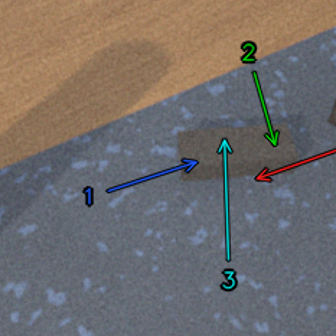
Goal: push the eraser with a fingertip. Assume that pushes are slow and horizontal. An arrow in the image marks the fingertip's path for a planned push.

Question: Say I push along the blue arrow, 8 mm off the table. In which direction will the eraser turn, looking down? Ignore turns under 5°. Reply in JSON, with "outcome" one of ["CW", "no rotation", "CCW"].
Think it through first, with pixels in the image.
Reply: The push goes from (108, 191) to (196, 162).
In the image, it goes mostly right.
The center of mass is at (235, 151).
The push's line passes through the center of mass.
Pushing right, through the center of mass, slides it with almost no turn.
Answer: {"outcome": "no rotation"}
